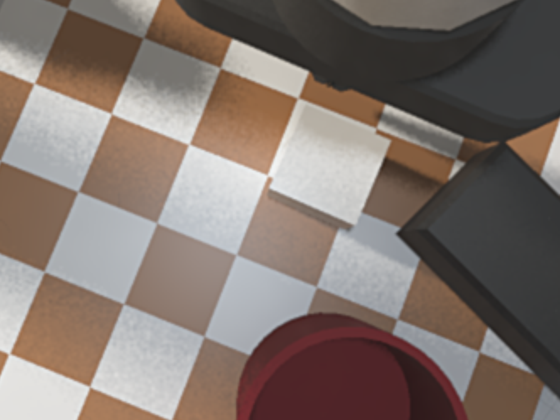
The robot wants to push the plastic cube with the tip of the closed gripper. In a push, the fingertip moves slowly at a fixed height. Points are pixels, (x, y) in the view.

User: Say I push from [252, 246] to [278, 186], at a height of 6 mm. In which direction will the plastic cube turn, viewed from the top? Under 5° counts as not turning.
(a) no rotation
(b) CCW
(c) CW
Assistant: c
